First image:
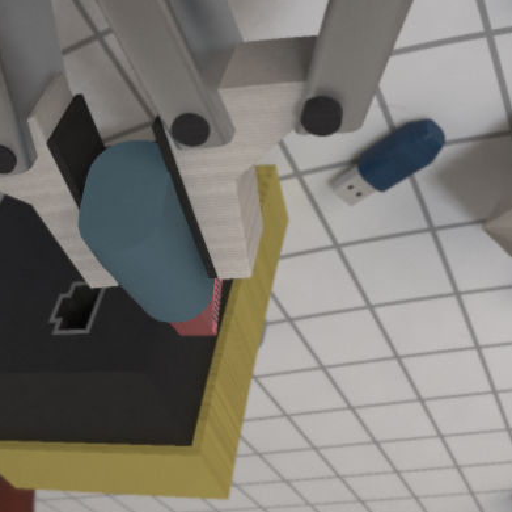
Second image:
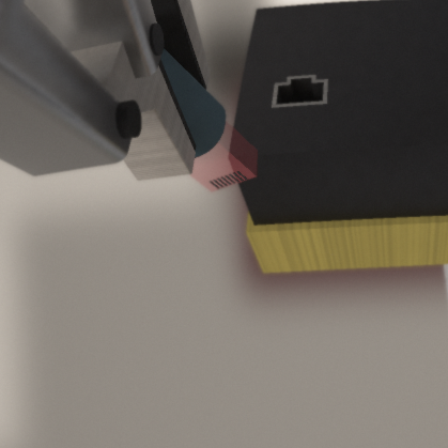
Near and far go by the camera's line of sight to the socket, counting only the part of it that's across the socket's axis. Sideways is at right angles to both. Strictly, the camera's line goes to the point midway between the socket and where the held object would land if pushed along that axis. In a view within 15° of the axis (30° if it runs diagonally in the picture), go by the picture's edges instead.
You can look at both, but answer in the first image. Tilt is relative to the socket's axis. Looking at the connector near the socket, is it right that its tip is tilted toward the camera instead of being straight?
No

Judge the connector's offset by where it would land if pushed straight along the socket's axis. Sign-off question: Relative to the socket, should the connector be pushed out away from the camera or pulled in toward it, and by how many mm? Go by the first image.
Out away from the camera, 29.9 mm

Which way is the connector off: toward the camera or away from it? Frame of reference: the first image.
Toward the camera, 29.9 mm.

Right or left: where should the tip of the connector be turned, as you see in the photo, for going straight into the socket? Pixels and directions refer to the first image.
left

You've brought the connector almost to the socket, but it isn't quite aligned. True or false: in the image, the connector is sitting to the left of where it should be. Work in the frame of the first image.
False

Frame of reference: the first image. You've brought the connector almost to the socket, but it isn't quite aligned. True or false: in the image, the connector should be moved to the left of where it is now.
True
